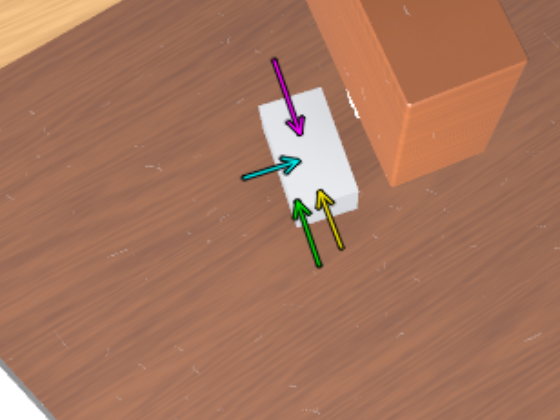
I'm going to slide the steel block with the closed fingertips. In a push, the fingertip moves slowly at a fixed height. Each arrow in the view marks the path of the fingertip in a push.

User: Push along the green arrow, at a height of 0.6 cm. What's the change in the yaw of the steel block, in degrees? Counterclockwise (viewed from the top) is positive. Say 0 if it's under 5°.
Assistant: -12
